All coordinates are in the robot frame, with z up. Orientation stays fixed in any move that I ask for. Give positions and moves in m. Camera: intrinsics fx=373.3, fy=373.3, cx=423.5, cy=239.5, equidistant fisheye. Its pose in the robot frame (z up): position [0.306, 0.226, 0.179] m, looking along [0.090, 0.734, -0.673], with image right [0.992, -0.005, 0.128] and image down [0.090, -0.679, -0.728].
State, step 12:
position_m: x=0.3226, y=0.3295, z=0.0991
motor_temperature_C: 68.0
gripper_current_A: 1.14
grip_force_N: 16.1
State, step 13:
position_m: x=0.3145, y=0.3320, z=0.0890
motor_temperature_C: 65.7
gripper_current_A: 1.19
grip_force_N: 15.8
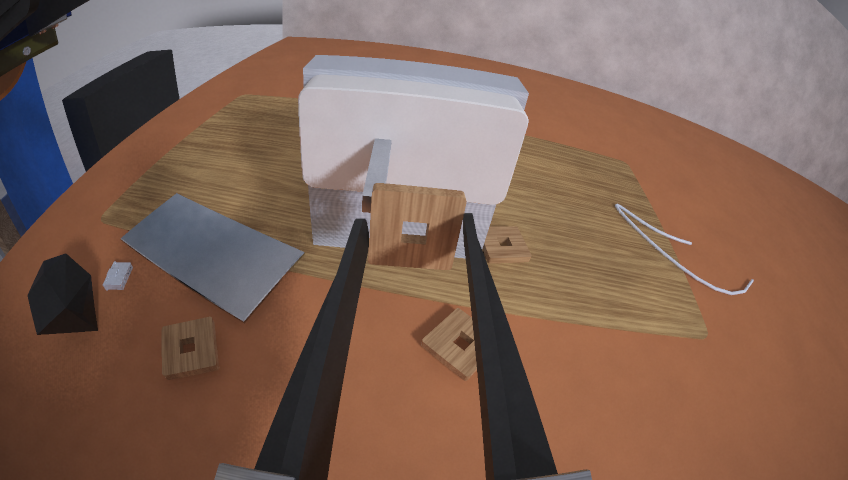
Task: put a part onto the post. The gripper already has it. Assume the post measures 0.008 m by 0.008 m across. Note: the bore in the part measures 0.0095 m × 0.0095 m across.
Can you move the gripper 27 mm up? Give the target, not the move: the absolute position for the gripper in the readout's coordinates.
x=0.3145, y=0.3320, z=0.1160
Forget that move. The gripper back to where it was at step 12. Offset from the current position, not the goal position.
x=0.0081, y=-0.0025, z=0.0101
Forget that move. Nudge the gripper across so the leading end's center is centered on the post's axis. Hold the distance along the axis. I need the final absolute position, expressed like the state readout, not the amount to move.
x=0.2979, y=0.3320, z=0.0918
